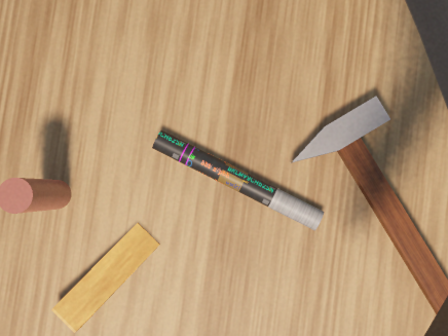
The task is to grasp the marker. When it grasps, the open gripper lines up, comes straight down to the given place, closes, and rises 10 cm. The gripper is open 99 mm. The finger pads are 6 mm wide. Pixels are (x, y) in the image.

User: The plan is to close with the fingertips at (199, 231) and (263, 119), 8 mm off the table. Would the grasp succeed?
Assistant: Yes
